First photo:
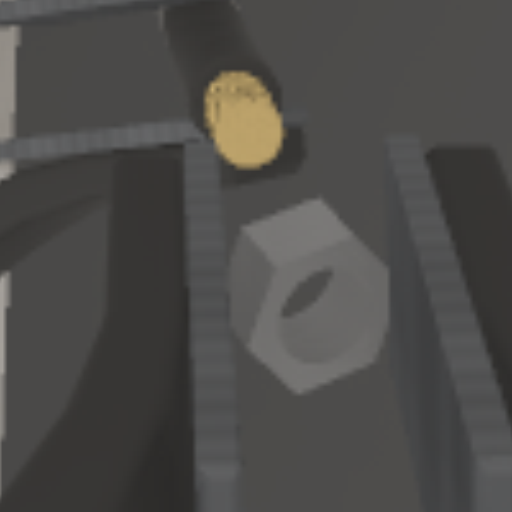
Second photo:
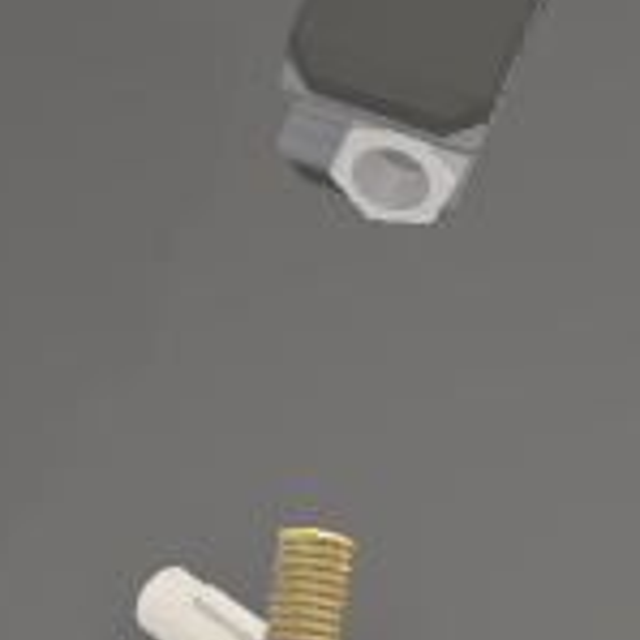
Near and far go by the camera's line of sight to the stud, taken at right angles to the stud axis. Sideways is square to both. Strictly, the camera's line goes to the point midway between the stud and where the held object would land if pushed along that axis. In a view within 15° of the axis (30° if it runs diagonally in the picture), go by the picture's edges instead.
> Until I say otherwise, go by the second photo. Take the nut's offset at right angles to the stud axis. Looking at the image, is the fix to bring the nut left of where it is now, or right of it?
The fix is to bring it left.

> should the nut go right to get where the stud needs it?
no

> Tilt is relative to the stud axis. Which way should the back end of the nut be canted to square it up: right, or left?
It should be canted left.

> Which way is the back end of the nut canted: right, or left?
It's canted right.

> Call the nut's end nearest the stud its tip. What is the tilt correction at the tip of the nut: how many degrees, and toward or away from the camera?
20° away from the camera

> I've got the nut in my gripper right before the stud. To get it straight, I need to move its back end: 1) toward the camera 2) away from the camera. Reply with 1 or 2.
1

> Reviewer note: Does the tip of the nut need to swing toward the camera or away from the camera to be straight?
The tip needs to swing 20° away from the camera.

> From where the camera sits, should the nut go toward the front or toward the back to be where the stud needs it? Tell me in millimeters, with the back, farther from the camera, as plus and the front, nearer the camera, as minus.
+1 mm

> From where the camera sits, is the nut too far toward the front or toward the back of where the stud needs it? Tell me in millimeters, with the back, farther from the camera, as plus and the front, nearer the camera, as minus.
-1 mm
